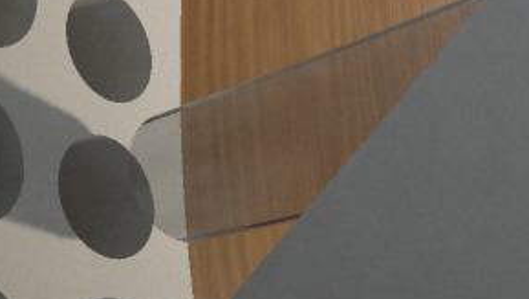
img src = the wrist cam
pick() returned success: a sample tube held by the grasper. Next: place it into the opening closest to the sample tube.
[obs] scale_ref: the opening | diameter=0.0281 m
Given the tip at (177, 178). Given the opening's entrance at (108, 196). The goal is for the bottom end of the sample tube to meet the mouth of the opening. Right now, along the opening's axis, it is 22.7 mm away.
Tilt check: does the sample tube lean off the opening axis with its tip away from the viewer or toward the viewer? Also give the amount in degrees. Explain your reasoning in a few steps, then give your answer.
If it were straight, the sample tube would be seen about 45° from end-on
It's seen about 41° from end-on
Its tail end leans 45 - 41 = 4° toward the viewer, so its tip points away from the viewer
Answer: away, 4°
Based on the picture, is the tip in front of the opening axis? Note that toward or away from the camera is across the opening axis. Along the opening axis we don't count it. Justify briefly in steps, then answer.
Tip at (177, 178), opening at (108, 196)
Gap along the axis ≈ 22.7 mm
Pushed straight in, it lands at (113, 194)
Its miss has a component of 5.3 px away from the viewer
Scale that way ≈ 3.22 px/mm
Offset = 5.3 / 3.22 = 1.6 mm
Answer: no
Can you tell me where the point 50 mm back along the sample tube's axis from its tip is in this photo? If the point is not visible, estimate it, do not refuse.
(358, 124)
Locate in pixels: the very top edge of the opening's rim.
(90, 134)
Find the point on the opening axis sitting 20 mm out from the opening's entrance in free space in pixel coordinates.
(164, 182)
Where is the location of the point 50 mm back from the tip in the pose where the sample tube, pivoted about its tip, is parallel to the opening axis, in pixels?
(369, 124)
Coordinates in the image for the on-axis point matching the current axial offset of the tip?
(172, 180)
